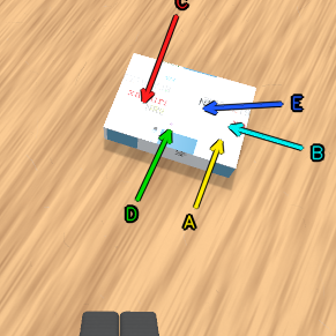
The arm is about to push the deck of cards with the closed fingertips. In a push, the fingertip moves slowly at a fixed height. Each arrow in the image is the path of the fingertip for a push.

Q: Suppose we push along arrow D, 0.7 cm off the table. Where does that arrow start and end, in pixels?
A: From [137, 199] to [169, 131]

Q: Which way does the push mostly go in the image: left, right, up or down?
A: up

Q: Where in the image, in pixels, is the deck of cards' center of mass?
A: [179, 113]

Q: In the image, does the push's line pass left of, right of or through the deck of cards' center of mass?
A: Through it

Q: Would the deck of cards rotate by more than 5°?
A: No
